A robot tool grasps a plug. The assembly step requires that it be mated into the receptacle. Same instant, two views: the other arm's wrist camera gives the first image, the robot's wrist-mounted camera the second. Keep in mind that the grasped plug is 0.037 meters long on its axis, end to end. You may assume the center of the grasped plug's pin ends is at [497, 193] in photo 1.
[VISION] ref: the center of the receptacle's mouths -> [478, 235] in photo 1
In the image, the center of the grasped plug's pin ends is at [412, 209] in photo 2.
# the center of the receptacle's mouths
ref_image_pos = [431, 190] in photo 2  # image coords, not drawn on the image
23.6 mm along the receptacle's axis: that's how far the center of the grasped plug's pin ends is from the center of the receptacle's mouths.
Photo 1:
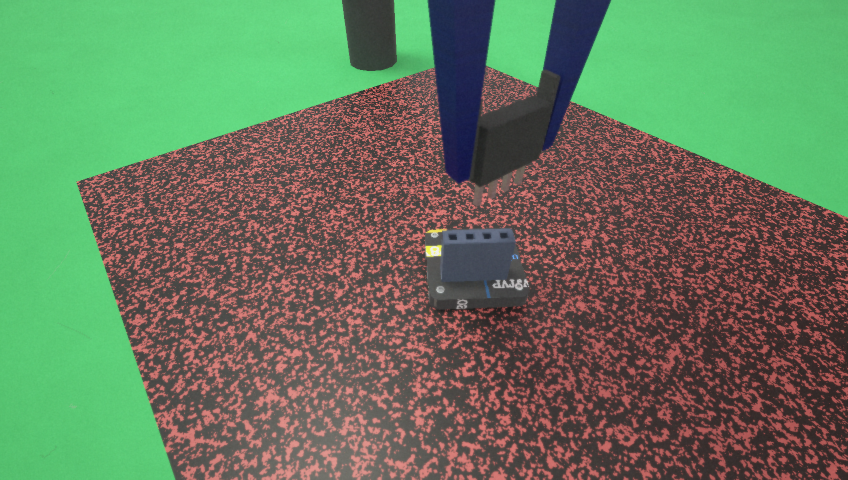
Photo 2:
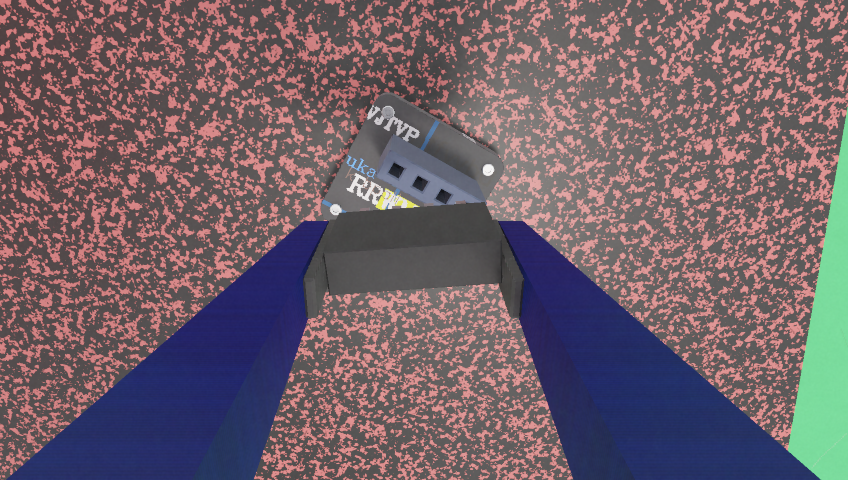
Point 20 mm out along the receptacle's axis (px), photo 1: [483, 202]
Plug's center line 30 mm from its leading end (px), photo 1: [509, 128]
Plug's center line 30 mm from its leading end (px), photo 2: [413, 254]
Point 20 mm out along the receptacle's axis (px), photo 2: [434, 211]
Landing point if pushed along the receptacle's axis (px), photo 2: [412, 184]
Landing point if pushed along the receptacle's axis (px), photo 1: [490, 233]
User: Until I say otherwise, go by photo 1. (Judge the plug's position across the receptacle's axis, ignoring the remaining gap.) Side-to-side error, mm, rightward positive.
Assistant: 5.2 mm
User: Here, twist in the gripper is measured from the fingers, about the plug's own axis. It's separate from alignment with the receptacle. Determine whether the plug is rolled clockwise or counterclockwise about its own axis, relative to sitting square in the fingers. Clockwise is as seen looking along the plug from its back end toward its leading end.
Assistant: Counterclockwise
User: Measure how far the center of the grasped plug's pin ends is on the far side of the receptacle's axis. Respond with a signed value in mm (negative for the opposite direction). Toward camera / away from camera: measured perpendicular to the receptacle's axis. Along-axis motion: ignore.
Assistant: 2.8
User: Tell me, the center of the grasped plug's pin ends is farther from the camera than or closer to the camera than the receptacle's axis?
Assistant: Farther
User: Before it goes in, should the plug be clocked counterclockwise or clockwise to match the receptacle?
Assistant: clockwise
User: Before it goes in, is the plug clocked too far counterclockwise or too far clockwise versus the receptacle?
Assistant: counterclockwise
